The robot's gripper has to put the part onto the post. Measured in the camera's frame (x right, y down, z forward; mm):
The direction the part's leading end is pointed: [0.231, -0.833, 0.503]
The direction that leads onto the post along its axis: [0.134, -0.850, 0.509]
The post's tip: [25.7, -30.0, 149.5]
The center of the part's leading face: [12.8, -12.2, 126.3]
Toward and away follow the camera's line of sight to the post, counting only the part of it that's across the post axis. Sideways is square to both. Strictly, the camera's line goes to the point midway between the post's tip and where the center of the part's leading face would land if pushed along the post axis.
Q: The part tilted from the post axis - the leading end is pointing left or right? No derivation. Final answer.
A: right
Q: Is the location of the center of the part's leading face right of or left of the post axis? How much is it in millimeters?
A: 8.4 mm left
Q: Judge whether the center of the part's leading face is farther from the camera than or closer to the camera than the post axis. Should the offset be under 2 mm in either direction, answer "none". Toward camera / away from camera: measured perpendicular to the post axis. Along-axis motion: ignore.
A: closer
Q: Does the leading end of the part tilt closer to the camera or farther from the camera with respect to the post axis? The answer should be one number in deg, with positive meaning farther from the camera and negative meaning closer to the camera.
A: 0.6
